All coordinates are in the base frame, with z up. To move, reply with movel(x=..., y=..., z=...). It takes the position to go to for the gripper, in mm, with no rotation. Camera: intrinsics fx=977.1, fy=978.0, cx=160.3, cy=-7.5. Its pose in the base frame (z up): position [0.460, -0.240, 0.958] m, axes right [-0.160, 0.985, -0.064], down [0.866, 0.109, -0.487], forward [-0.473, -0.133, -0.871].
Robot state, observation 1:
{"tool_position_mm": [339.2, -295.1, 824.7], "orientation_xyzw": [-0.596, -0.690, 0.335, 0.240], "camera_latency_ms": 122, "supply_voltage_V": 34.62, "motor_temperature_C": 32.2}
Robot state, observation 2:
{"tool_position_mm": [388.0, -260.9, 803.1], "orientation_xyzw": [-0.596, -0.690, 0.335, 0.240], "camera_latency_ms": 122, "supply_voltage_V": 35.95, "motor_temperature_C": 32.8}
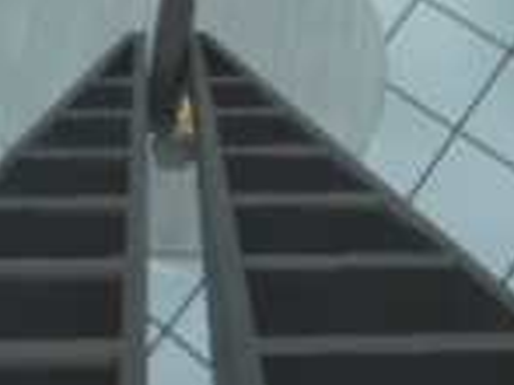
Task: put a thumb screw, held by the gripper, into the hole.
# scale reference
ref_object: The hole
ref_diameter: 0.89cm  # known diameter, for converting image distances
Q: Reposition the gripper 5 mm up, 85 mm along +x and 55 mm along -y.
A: movel(x=473.0, y=-315.9, z=808.1)
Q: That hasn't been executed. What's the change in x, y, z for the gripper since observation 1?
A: [48.8, 34.2, -21.6]
